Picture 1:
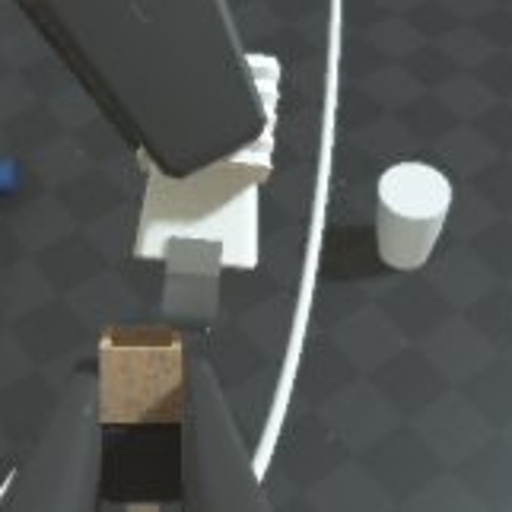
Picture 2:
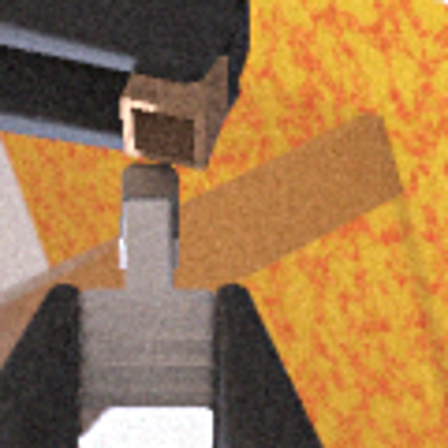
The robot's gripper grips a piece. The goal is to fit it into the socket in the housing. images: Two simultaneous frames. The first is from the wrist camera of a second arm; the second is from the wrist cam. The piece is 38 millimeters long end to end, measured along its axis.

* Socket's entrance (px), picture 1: [141, 337]
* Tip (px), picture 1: [187, 331]
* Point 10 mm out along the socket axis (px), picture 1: [140, 268]
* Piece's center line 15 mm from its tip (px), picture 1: [198, 225]
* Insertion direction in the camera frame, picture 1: [0.00, 0.98, 0.20]
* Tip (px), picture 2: [150, 172]
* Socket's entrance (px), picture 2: [163, 135]
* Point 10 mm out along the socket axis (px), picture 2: [139, 192]
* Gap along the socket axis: 1 mm
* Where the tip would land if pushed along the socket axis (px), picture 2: [153, 164]
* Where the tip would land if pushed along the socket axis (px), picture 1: [187, 340]
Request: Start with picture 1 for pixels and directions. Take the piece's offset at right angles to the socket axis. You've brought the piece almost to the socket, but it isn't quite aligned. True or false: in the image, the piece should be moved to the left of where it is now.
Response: True
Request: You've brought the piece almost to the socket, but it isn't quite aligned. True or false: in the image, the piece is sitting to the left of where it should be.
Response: False
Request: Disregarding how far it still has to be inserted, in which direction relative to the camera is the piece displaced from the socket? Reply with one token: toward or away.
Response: toward
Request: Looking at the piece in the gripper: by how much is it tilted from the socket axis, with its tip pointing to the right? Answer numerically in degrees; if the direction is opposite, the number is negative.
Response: -6
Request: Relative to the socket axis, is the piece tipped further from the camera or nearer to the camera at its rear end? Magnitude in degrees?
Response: 17 deg further
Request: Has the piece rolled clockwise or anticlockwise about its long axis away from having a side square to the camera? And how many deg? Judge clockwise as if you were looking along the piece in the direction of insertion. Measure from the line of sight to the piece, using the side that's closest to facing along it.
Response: Can't tell exactly from this view: somewhere between 5 deg clockwise and 24 deg anticlockwise. A closer look or another angle would help.
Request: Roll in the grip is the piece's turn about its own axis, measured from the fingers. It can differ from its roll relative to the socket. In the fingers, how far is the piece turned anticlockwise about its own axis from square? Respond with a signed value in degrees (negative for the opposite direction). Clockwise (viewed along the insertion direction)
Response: 0
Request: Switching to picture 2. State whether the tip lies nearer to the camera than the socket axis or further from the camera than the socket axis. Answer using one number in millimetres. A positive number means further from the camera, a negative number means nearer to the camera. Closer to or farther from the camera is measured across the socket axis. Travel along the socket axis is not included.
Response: +7
